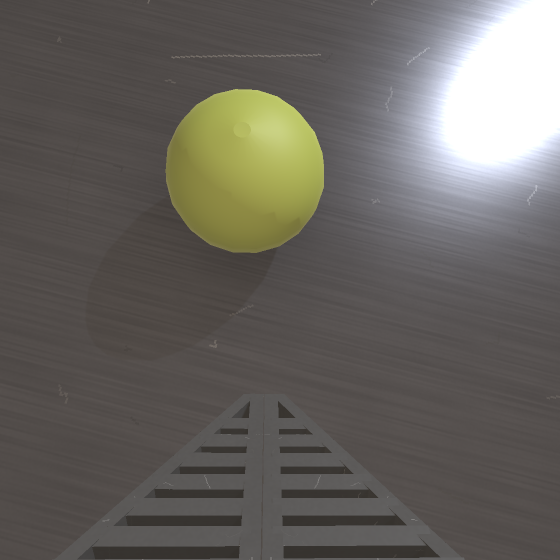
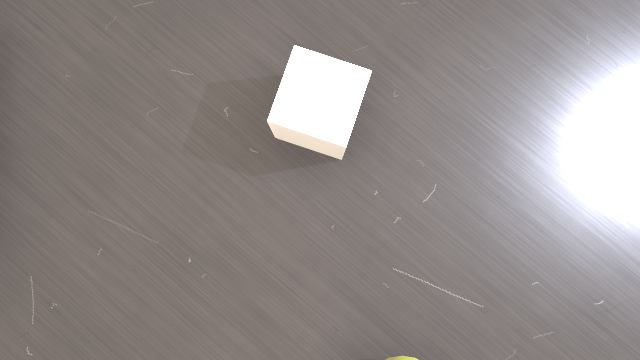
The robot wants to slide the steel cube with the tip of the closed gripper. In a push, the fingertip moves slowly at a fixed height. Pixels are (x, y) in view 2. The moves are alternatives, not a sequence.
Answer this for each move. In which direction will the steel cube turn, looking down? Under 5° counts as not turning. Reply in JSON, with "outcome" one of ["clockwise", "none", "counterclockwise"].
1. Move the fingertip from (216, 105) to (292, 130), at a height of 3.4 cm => {"outcome": "counterclockwise"}
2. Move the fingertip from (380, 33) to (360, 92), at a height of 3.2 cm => {"outcome": "clockwise"}
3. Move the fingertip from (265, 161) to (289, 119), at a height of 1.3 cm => {"outcome": "clockwise"}
